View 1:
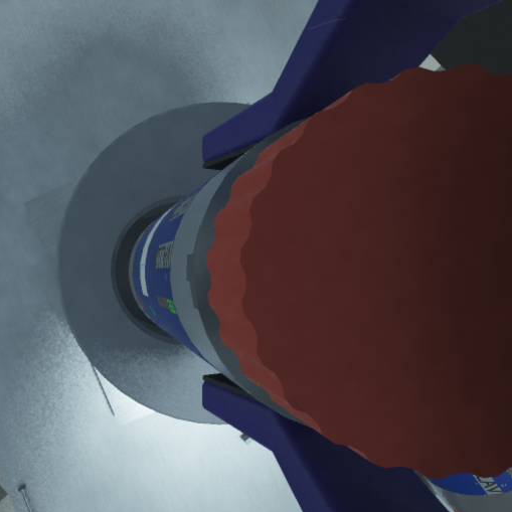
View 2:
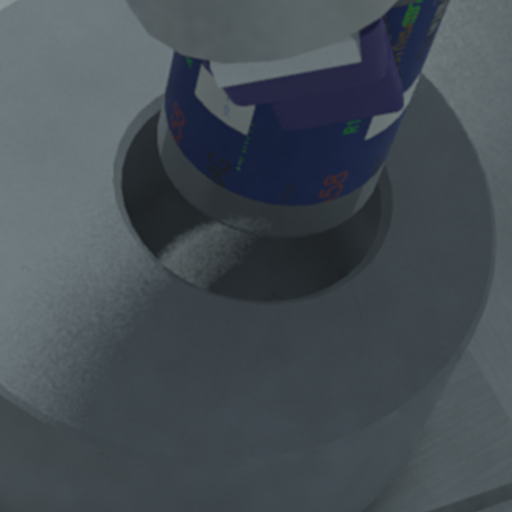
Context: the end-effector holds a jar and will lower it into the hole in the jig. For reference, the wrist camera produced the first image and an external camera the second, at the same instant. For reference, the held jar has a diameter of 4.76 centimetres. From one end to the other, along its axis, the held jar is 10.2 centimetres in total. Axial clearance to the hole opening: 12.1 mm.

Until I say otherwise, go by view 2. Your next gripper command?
It's lined up and straight, so guide it straight in.
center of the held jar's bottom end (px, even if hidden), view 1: [191, 271]
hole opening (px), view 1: [186, 270]
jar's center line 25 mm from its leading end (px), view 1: [214, 271]
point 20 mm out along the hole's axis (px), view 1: [201, 270]
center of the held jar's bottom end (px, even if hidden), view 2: [267, 149]
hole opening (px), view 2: [253, 184]
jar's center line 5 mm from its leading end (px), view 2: [271, 135]
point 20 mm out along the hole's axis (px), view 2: [269, 129]
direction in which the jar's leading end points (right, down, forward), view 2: [-0.06, 0.54, 0.84]
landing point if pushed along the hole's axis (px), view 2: [257, 182]
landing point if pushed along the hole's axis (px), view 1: [183, 271]
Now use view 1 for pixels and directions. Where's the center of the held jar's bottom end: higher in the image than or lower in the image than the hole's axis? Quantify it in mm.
lower, 1 mm
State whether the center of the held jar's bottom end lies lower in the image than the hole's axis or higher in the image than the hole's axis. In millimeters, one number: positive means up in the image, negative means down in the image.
-1
